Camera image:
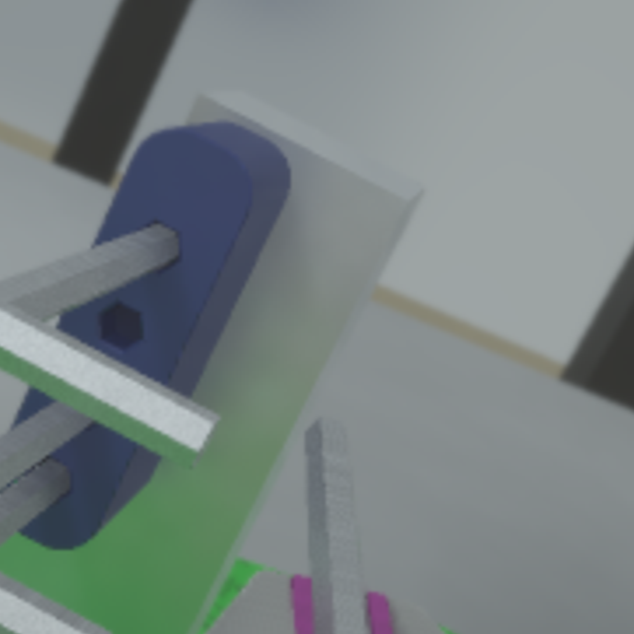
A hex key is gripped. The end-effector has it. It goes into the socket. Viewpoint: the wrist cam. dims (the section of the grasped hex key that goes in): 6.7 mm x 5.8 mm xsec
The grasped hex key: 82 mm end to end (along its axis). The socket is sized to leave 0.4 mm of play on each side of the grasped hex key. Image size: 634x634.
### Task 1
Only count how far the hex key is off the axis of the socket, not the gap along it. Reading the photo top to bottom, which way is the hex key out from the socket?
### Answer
Toward the bottom

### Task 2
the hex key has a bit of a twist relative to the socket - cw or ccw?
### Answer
ccw

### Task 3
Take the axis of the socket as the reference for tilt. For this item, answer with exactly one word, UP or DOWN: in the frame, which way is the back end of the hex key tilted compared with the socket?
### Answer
DOWN

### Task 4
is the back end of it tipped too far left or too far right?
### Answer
right

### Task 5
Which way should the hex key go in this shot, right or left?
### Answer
It should go left.
